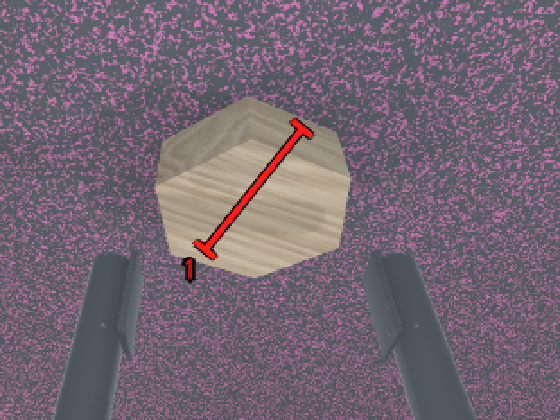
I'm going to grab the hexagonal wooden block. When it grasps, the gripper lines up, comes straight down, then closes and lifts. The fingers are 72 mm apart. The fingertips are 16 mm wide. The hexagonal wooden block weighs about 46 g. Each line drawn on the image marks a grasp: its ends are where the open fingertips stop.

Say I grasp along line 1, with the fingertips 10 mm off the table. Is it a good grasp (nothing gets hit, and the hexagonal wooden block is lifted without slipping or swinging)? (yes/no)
yes
